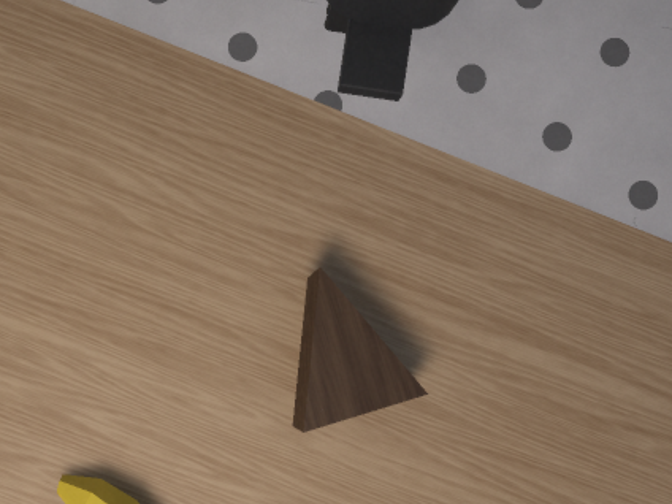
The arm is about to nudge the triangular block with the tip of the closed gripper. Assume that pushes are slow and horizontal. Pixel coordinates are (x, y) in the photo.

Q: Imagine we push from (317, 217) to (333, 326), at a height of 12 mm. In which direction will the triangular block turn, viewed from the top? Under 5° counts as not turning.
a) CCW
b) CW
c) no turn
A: a
